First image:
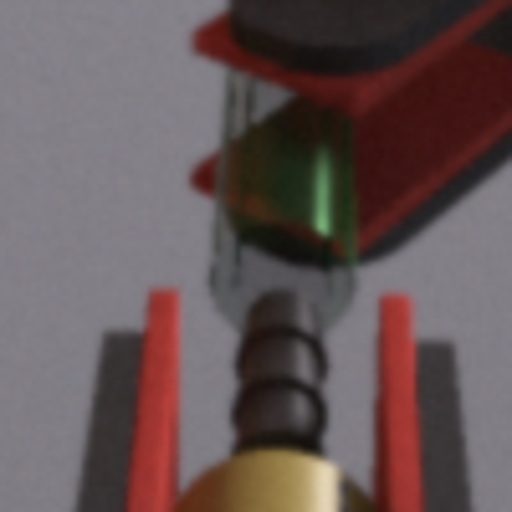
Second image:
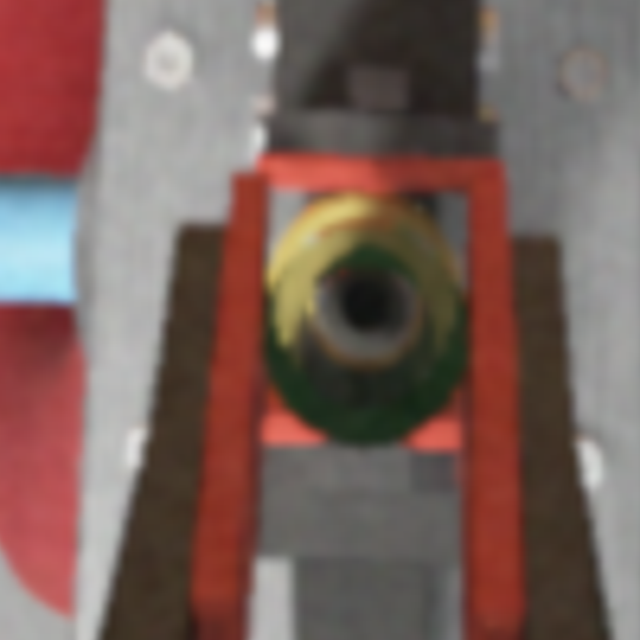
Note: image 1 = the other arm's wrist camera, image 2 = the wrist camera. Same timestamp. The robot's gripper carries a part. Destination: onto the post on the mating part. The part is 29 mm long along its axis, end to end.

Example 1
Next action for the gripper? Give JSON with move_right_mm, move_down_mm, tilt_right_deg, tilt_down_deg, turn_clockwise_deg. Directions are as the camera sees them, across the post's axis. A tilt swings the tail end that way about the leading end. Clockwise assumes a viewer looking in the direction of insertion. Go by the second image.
{"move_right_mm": 0.0, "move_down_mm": 0.2, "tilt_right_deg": 0, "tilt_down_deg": 0, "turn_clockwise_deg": 0}
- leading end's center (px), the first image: (281, 286)
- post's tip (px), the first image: (283, 319)
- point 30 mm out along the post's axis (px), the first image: (291, 79)
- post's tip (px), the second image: (365, 307)
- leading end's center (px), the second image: (365, 307)
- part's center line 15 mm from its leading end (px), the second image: (365, 321)
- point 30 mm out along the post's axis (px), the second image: (366, 338)
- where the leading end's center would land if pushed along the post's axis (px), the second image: (365, 304)
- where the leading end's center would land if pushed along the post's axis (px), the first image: (280, 319)

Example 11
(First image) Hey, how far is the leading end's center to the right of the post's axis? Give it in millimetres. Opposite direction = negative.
0

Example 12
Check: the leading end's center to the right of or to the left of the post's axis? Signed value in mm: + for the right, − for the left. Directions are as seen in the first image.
0
